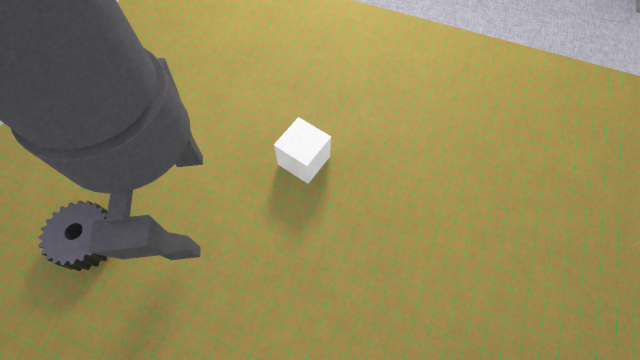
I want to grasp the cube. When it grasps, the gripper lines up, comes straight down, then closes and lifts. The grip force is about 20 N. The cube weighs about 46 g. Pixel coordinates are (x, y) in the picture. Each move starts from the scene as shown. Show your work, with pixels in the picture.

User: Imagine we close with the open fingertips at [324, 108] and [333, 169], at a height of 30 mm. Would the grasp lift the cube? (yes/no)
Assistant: Way in: clear.
The fingers overlap it by 7 mm from their tips.
They only catch its edge, so the first finger pushes it aside.
Answer: no

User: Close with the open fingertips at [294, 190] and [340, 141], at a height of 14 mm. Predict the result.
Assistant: Way in: clear.
The fingers overlap it by 23 mm from their tips.
Width at the pads: 37 mm
Once gripped, the pads press on it head-on.
Weight: about 46 g
Center of mass: [303, 151], 16 mm horizontally from the middle of where it's gripped
The pads can hold that.
Answer: It's held firmly, and lifts cleanly.

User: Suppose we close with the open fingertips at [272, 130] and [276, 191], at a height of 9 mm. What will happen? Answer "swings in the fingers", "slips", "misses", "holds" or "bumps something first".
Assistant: Way in: clear.
The fingers overlap it by 28 mm from their tips.
They meet a corner or a slope.
That's too steep for friction to hold.
Answer: slips
